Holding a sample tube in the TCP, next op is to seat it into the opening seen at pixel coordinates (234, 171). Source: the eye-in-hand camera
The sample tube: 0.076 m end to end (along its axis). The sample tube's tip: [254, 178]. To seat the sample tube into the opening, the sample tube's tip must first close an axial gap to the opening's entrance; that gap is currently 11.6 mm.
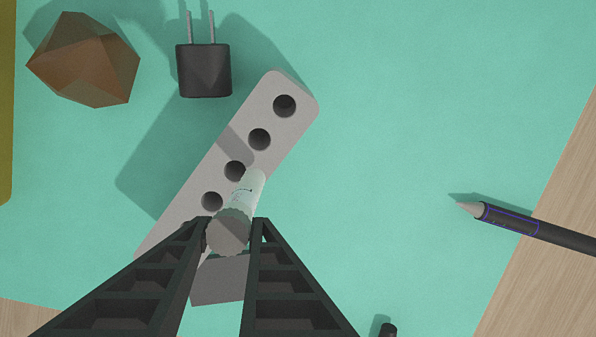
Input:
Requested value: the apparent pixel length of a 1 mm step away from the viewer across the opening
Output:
1.8
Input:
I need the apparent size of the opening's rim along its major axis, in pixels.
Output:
23 px
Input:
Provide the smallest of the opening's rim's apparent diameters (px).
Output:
21 px
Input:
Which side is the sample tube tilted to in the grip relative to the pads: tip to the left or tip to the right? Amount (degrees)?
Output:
Right, 3.5 degrees
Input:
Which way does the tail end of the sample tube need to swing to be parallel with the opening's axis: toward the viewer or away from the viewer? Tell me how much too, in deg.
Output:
Away, 2.9 degrees
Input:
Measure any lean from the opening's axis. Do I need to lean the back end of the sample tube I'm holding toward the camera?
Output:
No.
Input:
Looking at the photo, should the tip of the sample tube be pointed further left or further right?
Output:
It should be pointed further left.
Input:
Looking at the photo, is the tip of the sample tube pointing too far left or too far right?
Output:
It's pointing too far right.
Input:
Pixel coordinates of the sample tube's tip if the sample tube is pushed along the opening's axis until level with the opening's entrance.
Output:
[256, 171]
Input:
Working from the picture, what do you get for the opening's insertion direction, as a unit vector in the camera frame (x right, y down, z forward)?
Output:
[-0.03, -0.29, 0.96]
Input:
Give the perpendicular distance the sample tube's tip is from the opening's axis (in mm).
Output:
11.3 mm
